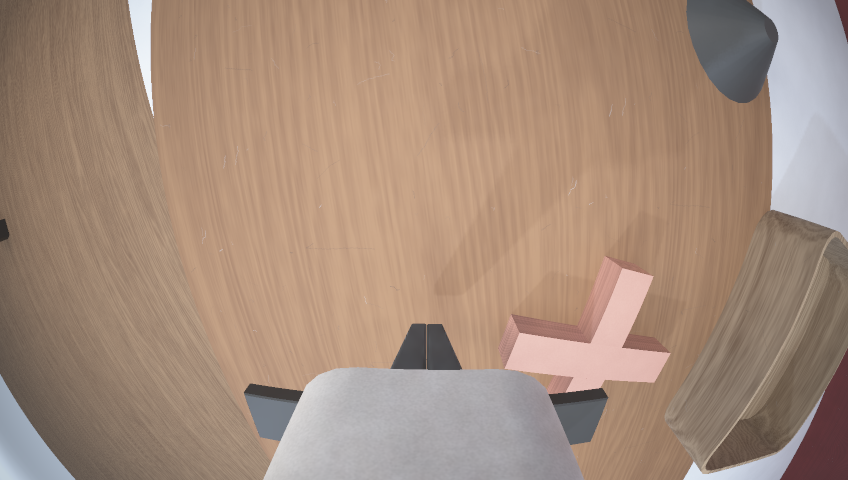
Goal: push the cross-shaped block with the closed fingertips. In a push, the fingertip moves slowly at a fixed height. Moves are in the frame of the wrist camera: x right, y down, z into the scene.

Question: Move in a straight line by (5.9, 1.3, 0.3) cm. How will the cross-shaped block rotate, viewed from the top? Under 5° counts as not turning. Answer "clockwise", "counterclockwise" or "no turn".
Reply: no turn

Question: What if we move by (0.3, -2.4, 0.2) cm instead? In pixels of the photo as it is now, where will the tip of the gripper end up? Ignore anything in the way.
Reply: (433, 274)

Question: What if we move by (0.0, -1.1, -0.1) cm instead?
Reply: (426, 305)

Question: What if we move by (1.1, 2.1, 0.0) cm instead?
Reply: (450, 369)
